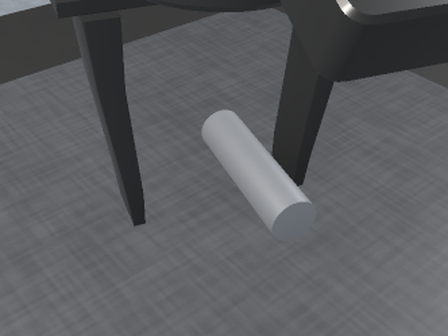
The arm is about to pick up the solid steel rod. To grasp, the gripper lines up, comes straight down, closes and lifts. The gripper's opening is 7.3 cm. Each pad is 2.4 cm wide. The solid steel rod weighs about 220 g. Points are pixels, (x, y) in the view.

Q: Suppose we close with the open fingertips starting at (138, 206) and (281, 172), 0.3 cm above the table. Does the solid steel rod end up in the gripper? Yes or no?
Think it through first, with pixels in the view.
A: Way in: clear.
The fingers overlap it by 1.8 cm from their tips.
Width at the pads: 2.0 cm
Once gripped, the pads press on it head-on.
Weight: about 220 g
Center of mass: (253, 170), 0.2 cm horizontally from the middle of where it's gripped
The pads can hold that.
Answer: Yes
